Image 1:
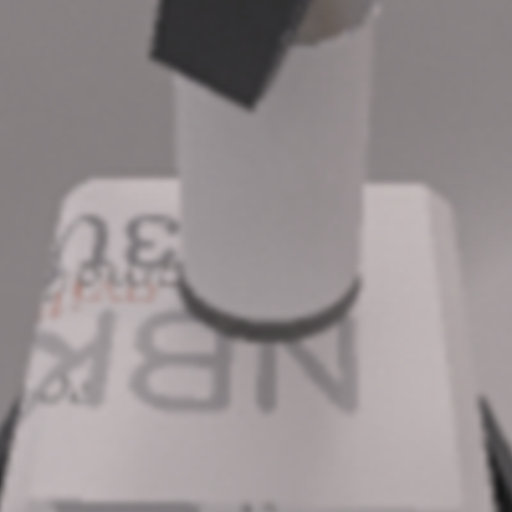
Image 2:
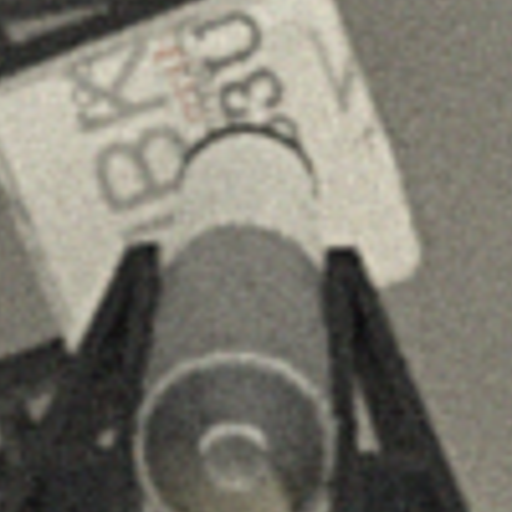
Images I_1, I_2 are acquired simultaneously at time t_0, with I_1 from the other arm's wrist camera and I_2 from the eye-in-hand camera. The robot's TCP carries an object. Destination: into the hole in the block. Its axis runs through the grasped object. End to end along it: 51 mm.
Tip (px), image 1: (270, 261)
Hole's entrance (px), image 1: (268, 277)
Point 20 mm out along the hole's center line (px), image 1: (271, 71)
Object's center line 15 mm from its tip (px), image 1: (272, 108)
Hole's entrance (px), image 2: (246, 191)
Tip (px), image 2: (246, 198)
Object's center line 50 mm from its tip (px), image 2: (234, 451)
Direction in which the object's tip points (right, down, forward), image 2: [0.01, -0.15, 0.99]
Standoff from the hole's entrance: 2 mm
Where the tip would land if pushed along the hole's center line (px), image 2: (247, 192)
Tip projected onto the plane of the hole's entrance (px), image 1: (269, 277)
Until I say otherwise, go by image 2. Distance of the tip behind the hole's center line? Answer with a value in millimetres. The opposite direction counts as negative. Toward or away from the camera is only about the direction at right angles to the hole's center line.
0
